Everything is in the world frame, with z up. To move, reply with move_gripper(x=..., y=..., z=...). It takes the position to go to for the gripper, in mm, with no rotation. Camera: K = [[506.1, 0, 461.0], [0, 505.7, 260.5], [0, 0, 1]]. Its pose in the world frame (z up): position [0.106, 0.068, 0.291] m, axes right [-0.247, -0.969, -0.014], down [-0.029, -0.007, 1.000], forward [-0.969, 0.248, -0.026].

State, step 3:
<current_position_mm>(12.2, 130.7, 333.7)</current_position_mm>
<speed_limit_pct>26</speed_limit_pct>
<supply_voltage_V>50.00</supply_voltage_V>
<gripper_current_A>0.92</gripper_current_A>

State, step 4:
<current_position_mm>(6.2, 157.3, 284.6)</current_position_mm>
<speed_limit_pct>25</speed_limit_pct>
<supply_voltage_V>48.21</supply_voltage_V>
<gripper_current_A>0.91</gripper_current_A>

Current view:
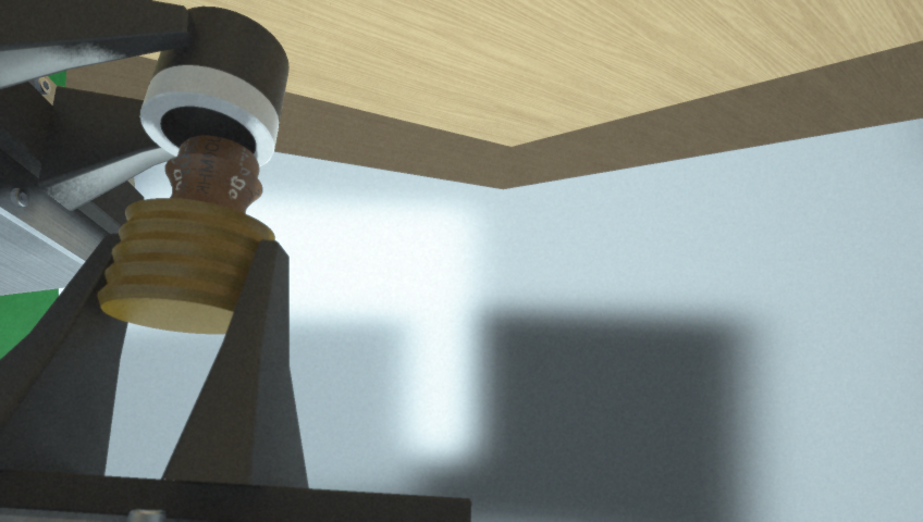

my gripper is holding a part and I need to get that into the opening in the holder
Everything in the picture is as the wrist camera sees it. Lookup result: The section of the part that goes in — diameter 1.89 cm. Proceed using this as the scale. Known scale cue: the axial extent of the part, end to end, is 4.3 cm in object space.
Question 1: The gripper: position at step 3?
(12.2, 130.7, 333.7)

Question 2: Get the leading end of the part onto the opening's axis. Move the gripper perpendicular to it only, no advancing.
move_gripper(x=12.0, y=156.2, z=282.0)
